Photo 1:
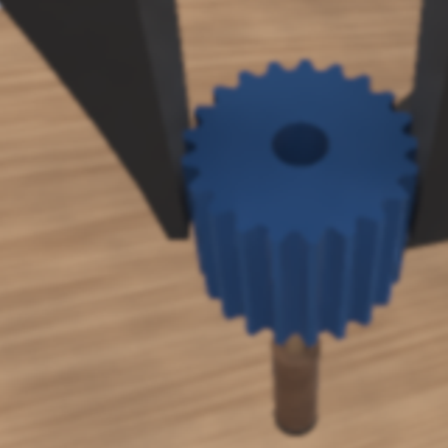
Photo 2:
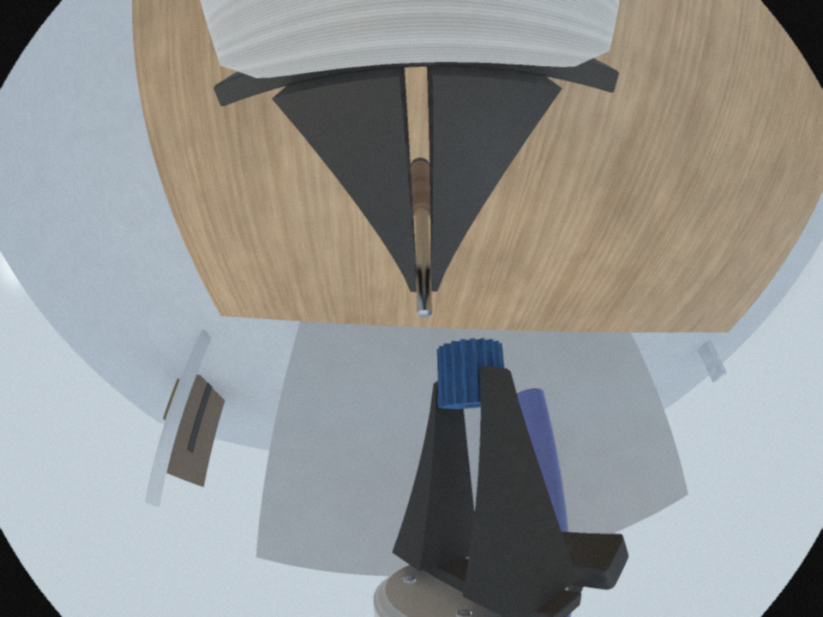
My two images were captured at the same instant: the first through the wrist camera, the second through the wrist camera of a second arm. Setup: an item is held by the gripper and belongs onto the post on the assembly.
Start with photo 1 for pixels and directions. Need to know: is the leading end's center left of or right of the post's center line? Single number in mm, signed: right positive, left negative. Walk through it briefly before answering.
Leading end at (300, 256), post at (294, 178)
Gap along the axis ≈ 10.4 mm
Pushed straight on, it lands at (300, 295)
Its miss has a component of 5.5 px right
Scale that way ≈ 6.76 px/mm
Offset = 5.5 / 6.76 = 0.8 mm
Answer: 0.8

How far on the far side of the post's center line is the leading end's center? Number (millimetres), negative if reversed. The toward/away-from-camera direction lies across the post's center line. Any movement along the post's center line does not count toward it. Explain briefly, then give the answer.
Photo 1: leading end at (300, 256), post at (294, 178)
Photo 2: leading end at (469, 348), post at (424, 316)
Let g be the gap along the axis, d the offset away from photo 1's camera, and s the offset to the right in photo 1
s ≈ 0.8 mm
In photo 1 it looks -10.4 mm out along the axis: 0.61 g + 0.79 d = -10.4
In photo 2 it looks 13.7 mm out along the axis: 0.92 g - 0.21 d - 0.33 s = 13.7
Solving: g = 10.3 mm, d = -21.2 mm
Answer: -21.2

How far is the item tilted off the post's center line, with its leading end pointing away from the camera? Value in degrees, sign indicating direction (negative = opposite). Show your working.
Leading end at (300, 256)
20 mm back along its center line: (300, 162)
If it were straight, that would be at (300, 162)
The difference has a component of 0.0 px farther from the camera
At about 6.78 px/mm, that's 0.0 / 6.78 = 0.0 mm
Its rear end leans asin(0.0 / 20) = 0° that way
Answer: 0
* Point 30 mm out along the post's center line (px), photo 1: (292, 38)
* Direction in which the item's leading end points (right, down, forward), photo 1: [0.04, 0.52, 0.85]
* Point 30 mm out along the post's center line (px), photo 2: (426, 394)
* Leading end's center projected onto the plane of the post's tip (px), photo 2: (467, 325)
